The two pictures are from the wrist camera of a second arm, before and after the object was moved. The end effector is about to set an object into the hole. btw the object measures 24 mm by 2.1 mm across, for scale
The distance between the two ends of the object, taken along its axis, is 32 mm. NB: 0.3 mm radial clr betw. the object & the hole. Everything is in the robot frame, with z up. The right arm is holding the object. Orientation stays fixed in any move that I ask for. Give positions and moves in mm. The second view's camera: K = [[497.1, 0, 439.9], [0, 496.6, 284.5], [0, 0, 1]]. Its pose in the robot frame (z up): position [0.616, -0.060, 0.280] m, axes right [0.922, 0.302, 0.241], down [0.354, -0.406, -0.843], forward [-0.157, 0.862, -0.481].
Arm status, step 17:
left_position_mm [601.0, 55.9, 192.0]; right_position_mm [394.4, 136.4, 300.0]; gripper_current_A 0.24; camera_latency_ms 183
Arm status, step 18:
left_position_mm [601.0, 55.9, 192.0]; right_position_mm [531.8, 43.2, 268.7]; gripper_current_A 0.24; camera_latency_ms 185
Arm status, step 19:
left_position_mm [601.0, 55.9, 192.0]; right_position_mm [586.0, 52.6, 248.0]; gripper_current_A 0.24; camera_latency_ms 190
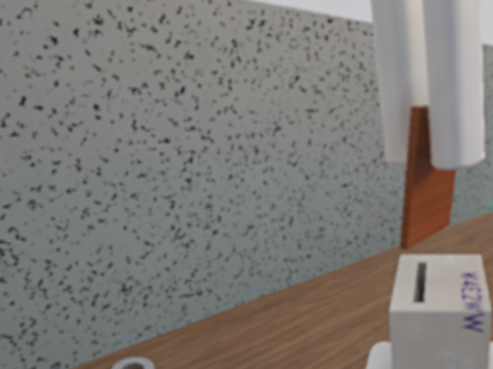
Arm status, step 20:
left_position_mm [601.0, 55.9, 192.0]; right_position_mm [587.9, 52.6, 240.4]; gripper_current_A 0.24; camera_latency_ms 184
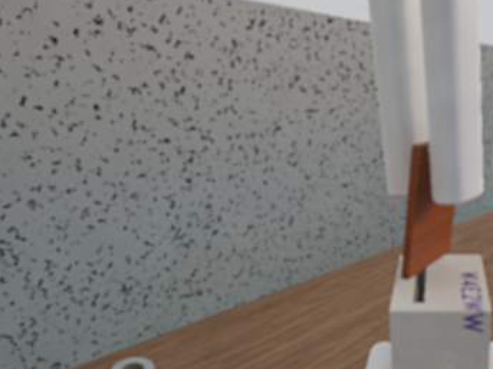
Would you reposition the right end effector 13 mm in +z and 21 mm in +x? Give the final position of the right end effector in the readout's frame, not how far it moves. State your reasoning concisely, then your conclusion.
Now at [587.9, 52.6, 240.4]
Move by [21.0, 0.0, 13.0]
x: 587.9 + 21.0 = 608.9
y: 52.6 + 0.0 = 52.6
z: 240.4 + 13.0 = 253.4
Answer: [608.9, 52.6, 253.4]
